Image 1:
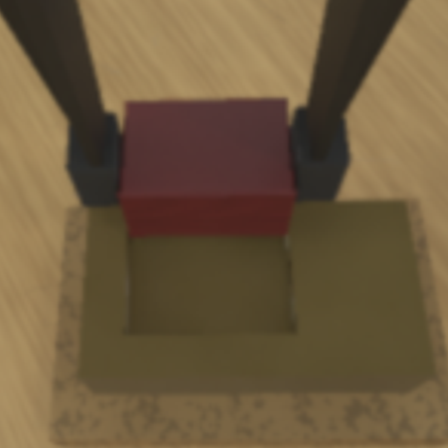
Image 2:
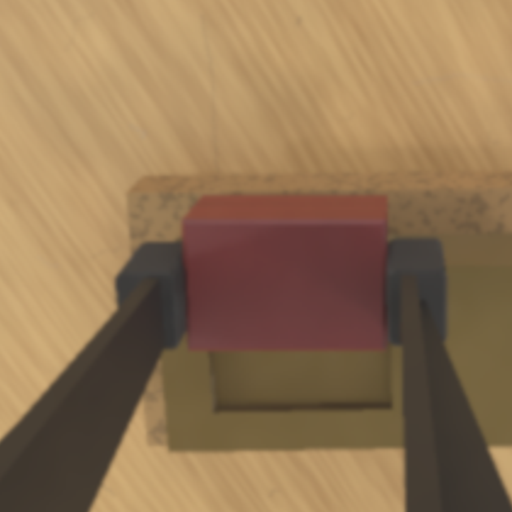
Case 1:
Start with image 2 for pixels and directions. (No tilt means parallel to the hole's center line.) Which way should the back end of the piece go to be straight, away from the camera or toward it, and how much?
Away from the camera, 2 degrees.
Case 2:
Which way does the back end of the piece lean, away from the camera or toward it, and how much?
Toward the camera, 2 degrees.
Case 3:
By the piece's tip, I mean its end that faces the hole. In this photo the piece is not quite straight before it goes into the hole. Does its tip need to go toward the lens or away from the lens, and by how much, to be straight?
Toward the lens, 2°
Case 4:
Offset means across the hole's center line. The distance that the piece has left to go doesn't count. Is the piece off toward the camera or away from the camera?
toward the camera
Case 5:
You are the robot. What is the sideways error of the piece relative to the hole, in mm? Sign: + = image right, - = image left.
-5.2 mm
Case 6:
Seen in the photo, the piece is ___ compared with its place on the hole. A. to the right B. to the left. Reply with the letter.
B
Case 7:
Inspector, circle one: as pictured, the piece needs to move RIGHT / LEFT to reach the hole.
Right
